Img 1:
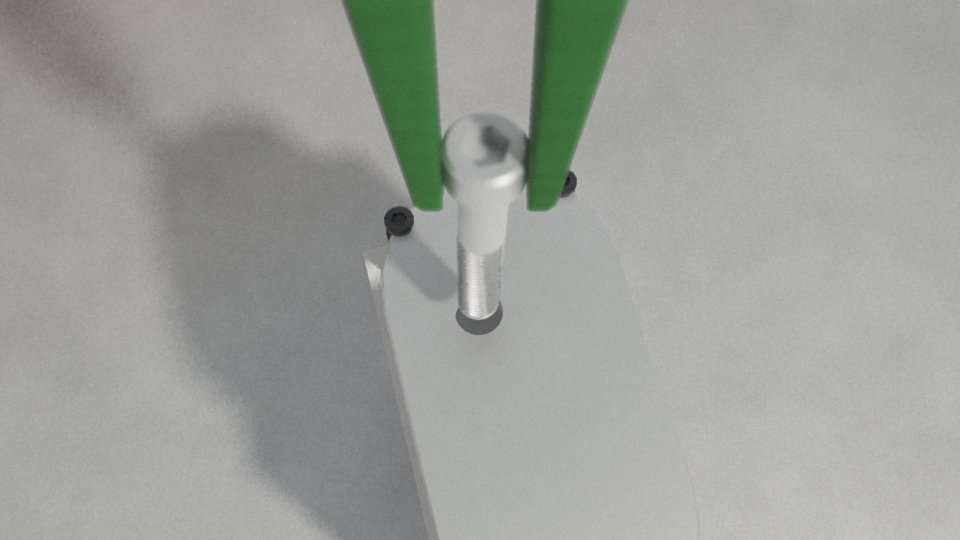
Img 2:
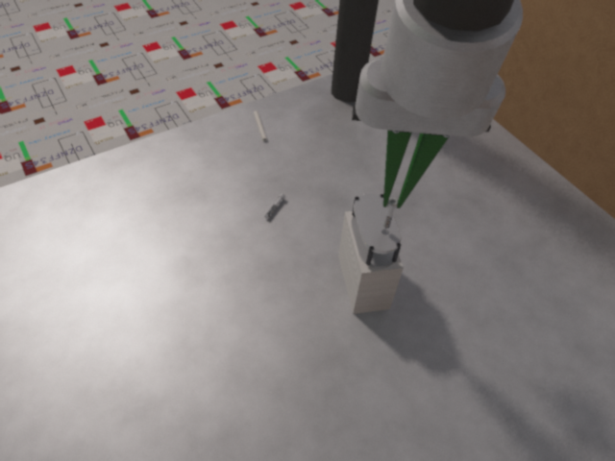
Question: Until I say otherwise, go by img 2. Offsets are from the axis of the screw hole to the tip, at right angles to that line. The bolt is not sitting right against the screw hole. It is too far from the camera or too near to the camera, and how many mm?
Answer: Too far from the camera, by 0.7 mm.
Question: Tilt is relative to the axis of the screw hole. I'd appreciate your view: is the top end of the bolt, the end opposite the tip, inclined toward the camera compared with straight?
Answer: Yes
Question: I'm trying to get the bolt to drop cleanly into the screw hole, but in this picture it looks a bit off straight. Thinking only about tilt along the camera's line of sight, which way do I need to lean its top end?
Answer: Away from the camera
